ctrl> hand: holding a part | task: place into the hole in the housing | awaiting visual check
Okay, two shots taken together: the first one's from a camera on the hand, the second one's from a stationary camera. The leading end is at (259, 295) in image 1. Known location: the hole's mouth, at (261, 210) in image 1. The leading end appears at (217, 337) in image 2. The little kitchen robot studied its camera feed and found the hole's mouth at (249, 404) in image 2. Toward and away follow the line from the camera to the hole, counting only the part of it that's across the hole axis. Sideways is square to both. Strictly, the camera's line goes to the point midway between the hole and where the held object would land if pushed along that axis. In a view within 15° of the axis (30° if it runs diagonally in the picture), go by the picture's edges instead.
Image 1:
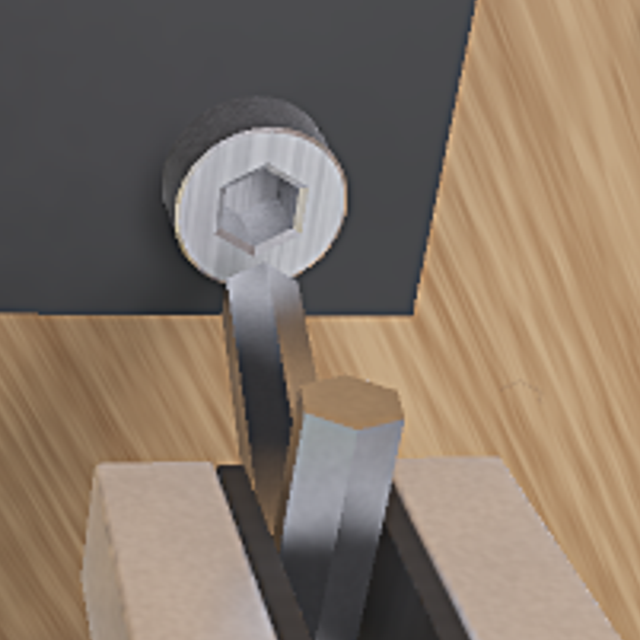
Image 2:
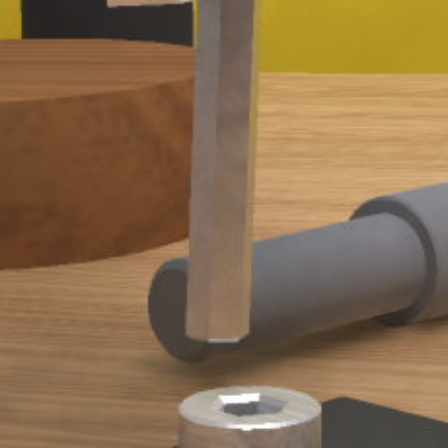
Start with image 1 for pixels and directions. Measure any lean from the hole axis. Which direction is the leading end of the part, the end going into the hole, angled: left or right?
right
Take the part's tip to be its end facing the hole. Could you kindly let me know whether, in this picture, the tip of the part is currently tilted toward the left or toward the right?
The tip is tilted toward the right.
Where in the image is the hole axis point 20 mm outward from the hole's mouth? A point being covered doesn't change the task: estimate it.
(301, 296)
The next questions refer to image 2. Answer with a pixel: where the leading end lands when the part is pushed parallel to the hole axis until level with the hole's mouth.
(217, 394)
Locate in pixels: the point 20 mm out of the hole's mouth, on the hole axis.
(249, 238)
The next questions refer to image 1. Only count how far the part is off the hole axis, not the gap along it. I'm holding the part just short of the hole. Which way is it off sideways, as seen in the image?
Left.
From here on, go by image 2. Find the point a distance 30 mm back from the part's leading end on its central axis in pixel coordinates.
(226, 83)
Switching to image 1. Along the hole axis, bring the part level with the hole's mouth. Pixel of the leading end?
(246, 266)
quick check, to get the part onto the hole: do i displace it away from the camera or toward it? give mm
toward the camera, 4.9 mm
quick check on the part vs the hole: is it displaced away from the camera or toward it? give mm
away from the camera, 4.9 mm
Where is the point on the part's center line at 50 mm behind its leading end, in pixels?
(307, 595)
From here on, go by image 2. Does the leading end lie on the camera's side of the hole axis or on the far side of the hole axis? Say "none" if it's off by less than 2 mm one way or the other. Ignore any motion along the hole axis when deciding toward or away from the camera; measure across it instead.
far side
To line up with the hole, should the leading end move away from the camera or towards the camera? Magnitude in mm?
towards, 4.6 mm
